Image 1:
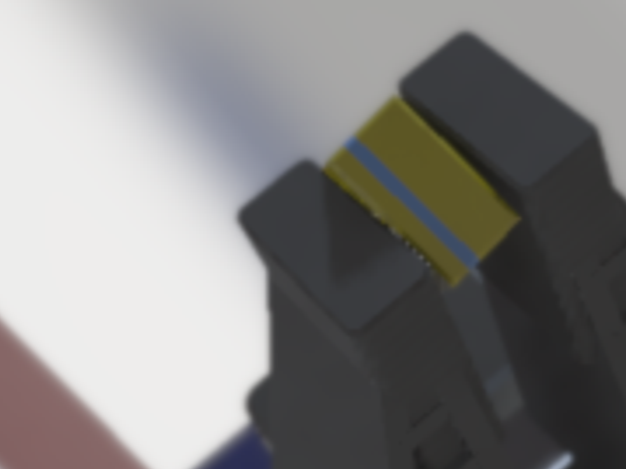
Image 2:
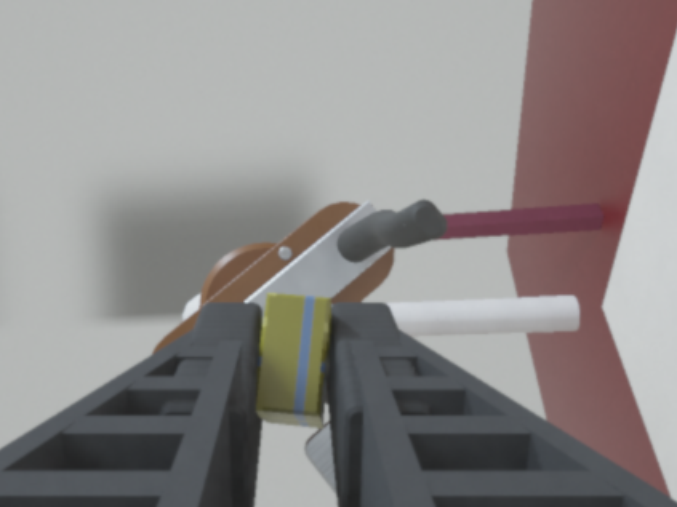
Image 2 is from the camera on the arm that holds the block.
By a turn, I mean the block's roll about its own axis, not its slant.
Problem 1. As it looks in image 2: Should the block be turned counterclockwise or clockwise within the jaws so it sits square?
counterclockwise
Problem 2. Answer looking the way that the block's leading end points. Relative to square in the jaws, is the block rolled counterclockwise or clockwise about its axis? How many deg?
clockwise, 6°
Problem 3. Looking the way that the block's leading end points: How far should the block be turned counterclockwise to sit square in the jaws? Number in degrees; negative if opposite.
+6
